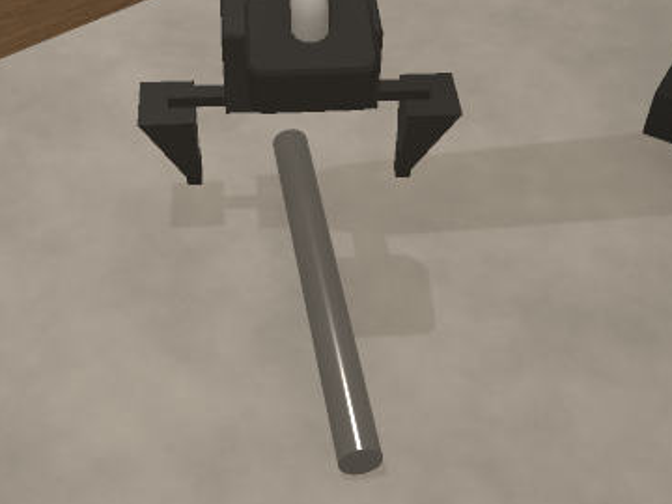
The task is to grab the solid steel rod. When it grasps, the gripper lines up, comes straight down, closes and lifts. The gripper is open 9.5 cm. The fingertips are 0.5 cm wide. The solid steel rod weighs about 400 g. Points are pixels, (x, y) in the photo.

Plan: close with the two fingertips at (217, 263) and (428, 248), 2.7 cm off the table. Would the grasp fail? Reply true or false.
true
